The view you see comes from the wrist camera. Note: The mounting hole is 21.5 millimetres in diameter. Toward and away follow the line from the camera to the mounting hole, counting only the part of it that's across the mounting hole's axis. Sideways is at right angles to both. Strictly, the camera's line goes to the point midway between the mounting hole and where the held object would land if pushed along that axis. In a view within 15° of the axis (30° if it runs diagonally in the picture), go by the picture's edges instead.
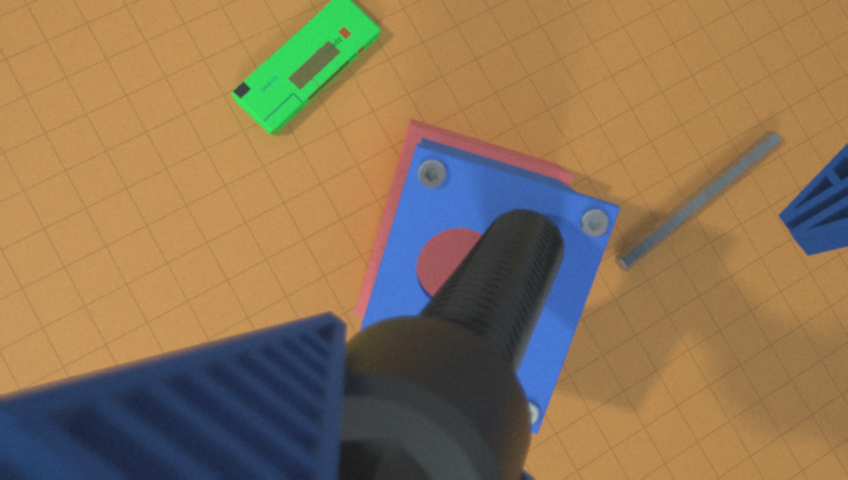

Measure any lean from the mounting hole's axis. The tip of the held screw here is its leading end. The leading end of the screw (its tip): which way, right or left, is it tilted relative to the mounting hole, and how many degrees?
Right, 19°

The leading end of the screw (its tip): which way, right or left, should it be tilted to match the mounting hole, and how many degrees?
Left, 19°

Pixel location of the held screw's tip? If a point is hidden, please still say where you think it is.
(524, 246)

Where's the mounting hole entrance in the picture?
(458, 269)

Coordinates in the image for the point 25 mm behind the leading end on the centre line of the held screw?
(503, 281)

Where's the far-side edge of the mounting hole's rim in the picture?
(477, 305)

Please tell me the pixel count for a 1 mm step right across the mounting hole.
3.9

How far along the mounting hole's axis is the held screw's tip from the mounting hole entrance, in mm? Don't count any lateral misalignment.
6 mm

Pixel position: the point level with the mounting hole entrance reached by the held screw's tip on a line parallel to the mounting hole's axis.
(520, 240)

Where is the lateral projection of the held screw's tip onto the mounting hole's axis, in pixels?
(460, 276)
